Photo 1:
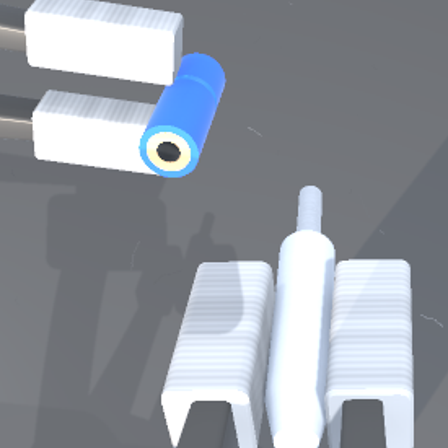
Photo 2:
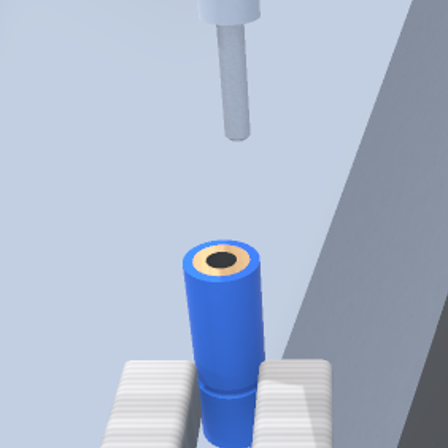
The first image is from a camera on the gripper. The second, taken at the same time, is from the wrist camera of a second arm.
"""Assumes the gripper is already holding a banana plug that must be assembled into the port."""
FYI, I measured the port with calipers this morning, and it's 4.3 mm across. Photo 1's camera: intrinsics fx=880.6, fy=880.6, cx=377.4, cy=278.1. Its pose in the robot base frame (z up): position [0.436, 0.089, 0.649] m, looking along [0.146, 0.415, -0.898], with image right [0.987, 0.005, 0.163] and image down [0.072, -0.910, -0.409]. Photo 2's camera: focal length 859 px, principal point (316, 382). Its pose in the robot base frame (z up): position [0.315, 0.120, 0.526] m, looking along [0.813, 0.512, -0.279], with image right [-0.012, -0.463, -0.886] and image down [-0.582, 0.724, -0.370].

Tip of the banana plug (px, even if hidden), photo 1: (310, 193)
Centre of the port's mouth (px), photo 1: (168, 151)
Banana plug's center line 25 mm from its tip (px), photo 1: (305, 279)
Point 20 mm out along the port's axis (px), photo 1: (143, 213)
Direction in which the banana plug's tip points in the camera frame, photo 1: [-0.03, -0.61, 0.79]
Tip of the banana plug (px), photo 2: (237, 137)
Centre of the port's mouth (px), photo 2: (221, 260)
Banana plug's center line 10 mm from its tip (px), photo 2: (233, 73)
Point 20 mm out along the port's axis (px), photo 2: (209, 120)
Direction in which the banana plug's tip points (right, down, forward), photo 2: [0.01, 0.79, 0.62]
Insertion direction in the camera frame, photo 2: [0.00, 0.76, 0.65]
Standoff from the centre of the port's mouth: 5.7 mm
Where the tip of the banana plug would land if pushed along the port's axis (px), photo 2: (240, 171)
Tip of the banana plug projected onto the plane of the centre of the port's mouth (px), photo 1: (313, 176)

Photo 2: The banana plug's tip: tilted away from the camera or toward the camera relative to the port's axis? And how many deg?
Toward, 2.5 degrees

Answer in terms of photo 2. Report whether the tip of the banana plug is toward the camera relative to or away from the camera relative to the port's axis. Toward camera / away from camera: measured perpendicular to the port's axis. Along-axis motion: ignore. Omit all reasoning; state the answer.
Away

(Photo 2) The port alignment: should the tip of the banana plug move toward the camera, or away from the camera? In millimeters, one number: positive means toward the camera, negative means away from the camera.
+25.8
